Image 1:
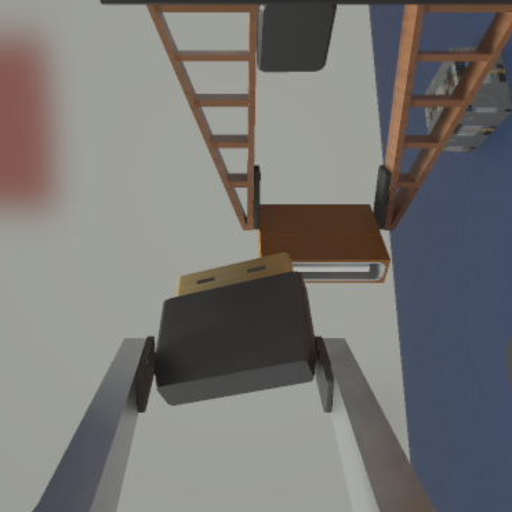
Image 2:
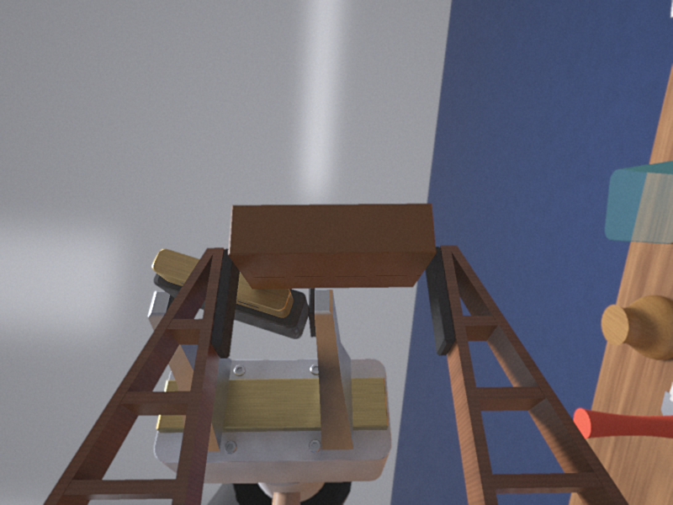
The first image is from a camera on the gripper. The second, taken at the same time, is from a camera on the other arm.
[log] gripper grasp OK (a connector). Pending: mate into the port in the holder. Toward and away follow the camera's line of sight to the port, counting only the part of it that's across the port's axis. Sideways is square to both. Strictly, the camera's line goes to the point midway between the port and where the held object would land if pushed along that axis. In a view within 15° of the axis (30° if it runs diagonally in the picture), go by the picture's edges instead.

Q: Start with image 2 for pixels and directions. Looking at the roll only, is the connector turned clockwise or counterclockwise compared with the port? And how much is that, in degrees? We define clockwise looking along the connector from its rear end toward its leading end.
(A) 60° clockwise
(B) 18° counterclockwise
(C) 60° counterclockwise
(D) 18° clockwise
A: B
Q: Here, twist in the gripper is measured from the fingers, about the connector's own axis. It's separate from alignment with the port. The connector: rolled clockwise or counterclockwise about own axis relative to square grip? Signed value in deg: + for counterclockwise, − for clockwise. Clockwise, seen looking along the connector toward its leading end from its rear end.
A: 18
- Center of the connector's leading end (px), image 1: (234, 270)
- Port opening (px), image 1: (324, 271)
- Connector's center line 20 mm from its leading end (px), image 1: (234, 333)
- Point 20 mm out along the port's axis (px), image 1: (337, 333)
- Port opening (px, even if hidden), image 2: (332, 267)
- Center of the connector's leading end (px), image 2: (220, 278)
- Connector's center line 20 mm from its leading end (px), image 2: (238, 298)
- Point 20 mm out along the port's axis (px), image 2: (332, 289)
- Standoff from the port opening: 1.5 mm
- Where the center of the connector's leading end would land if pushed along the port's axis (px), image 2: (218, 277)
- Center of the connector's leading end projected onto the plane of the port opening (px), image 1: (234, 266)
